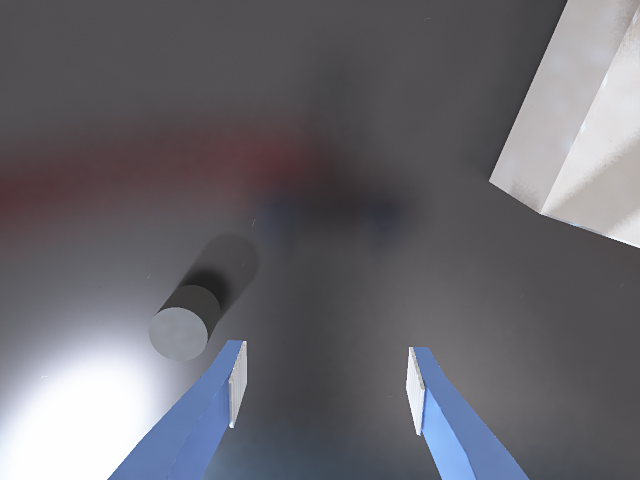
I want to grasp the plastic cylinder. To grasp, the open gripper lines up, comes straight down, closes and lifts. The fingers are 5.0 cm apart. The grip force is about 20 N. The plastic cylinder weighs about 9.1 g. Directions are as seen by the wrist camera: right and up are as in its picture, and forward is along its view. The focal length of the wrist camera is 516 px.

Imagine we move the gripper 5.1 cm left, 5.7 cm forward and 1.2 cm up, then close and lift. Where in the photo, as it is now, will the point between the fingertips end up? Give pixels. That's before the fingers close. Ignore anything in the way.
(205, 302)

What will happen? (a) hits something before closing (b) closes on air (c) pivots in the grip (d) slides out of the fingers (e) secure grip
e

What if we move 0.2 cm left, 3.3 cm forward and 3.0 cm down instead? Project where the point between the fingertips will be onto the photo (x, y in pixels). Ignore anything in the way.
(319, 423)

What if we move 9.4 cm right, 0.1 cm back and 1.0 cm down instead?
(632, 397)

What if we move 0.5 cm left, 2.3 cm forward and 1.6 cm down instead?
(313, 394)

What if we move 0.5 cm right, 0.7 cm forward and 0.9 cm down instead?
(340, 387)
